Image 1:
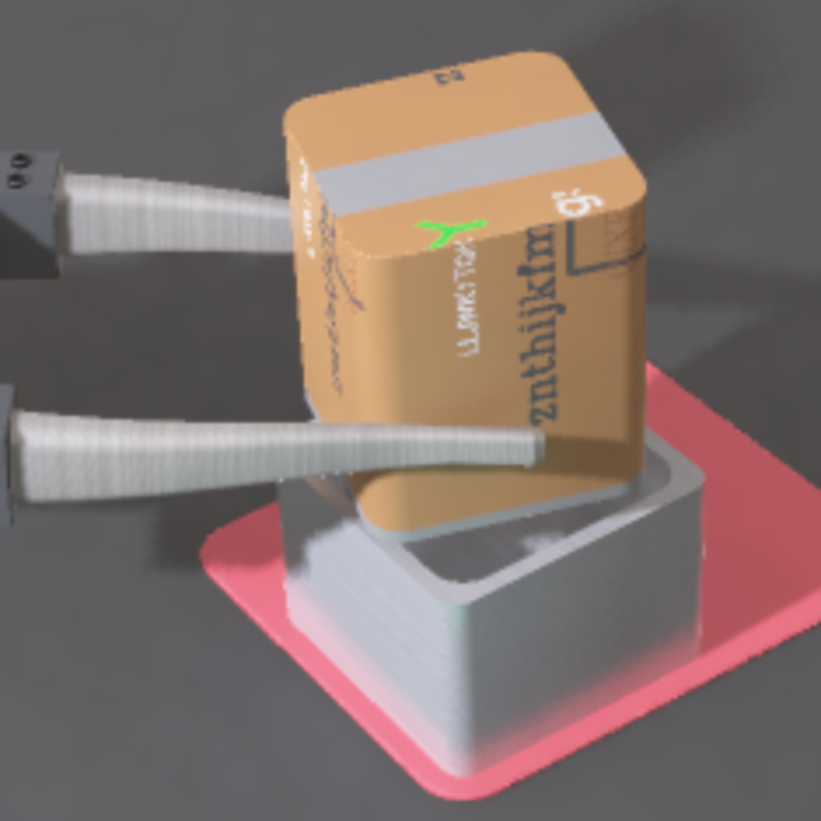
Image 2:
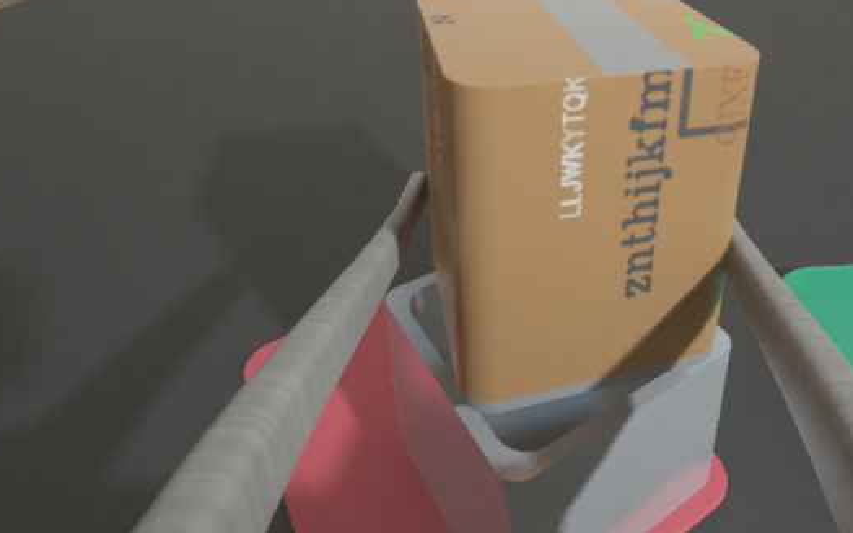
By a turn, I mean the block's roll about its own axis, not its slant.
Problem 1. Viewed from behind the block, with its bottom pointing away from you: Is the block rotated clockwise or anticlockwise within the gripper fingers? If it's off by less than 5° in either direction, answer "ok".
Anticlockwise
